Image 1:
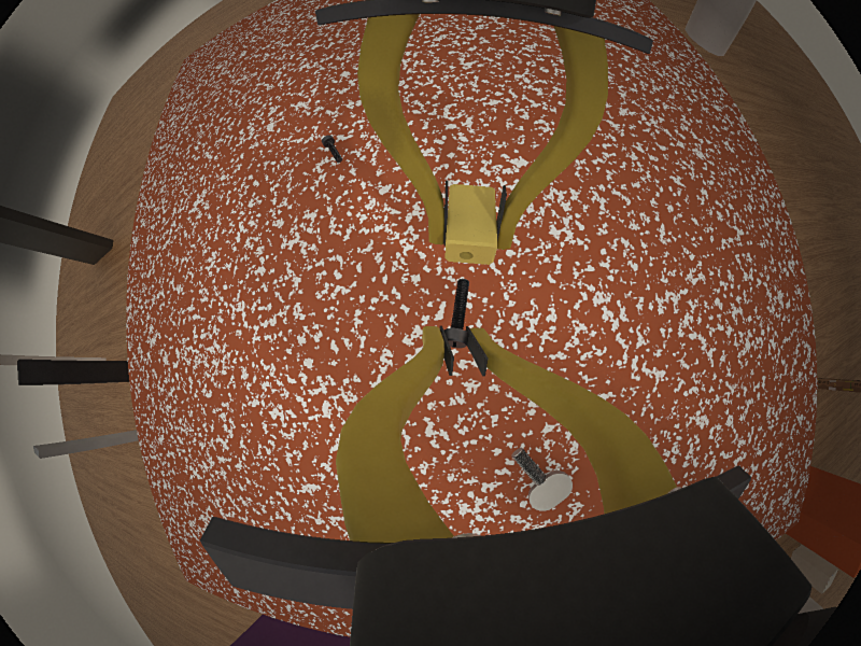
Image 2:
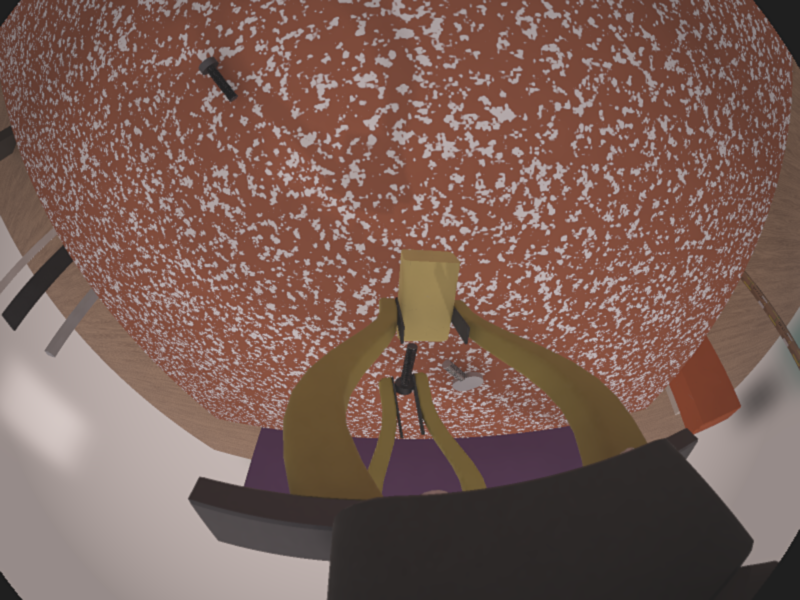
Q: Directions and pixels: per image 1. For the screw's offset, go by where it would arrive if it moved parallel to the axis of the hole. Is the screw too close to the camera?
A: No.
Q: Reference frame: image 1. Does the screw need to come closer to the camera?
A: Yes.
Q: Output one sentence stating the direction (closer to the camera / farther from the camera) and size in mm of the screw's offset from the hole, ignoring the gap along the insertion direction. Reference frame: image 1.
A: The screw is 4.8 mm farther from the camera.
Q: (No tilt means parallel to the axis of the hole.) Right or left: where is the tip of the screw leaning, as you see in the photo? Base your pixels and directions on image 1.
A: right
